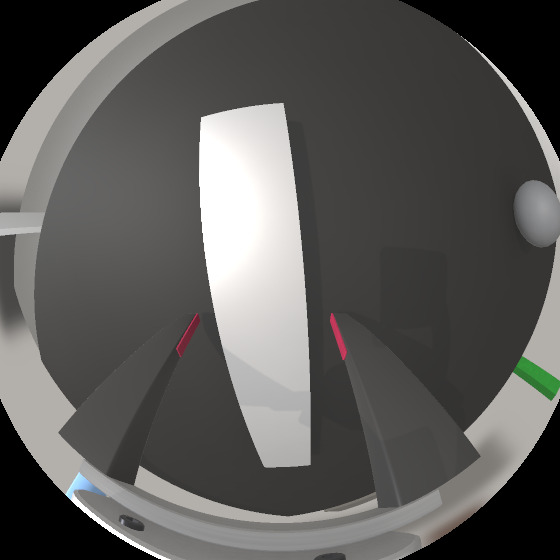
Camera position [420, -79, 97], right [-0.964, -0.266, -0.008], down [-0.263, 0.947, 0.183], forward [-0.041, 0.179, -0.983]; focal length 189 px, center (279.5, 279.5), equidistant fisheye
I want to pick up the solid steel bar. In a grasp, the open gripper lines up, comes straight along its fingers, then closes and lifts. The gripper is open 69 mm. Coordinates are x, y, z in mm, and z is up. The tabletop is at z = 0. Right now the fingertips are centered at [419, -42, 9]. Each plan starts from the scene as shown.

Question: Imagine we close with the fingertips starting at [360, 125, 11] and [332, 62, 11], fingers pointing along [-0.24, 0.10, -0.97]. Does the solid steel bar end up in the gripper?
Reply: No.

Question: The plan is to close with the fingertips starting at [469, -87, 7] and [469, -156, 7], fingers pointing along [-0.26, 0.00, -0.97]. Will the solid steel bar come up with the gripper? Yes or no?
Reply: No

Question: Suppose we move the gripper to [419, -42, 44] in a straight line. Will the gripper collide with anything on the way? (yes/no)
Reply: no

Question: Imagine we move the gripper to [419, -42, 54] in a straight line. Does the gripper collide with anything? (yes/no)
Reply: no

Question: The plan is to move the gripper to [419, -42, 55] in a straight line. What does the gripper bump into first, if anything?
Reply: Nothing
